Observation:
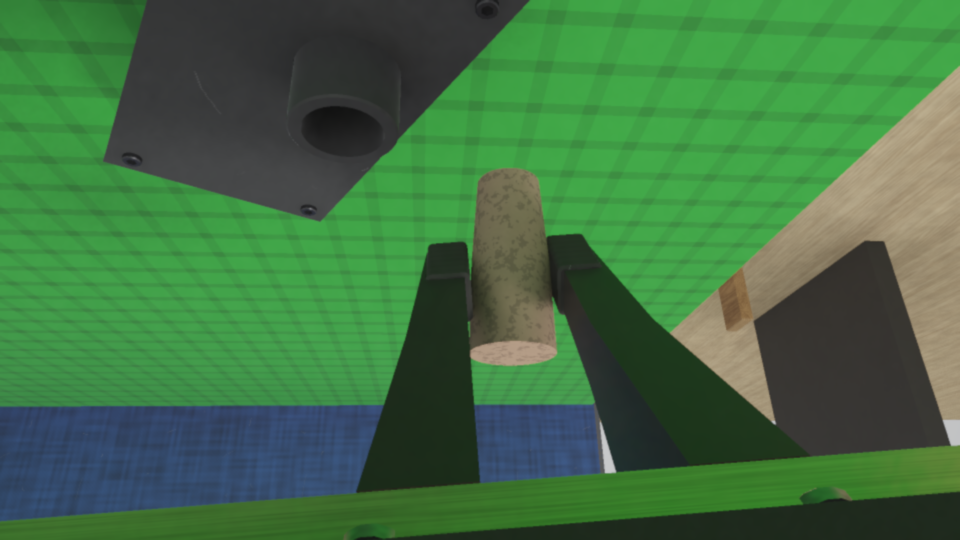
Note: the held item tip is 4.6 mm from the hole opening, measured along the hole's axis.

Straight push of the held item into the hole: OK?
Not yet. Shift the held item 32 mm left and 9 mm towards the camera. Then slide it straight in.
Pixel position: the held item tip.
[508, 184]
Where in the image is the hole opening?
[343, 132]
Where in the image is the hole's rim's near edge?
[338, 106]
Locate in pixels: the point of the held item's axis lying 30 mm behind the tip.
[512, 326]
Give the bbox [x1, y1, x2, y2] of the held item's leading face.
[477, 167, 538, 199]
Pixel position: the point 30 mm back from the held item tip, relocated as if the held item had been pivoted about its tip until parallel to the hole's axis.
[514, 324]
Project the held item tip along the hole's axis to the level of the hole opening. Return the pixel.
[507, 165]
